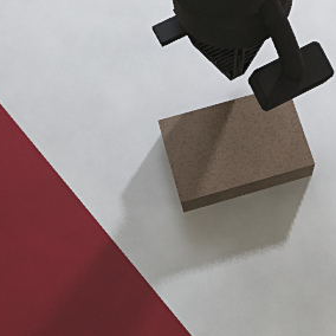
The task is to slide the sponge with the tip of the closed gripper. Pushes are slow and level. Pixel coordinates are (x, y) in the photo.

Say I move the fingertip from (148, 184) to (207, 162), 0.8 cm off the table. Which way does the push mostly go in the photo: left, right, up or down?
right

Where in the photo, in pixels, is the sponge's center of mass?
(235, 148)

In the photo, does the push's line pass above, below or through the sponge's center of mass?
Through it

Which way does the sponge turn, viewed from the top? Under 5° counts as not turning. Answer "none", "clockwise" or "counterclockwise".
none
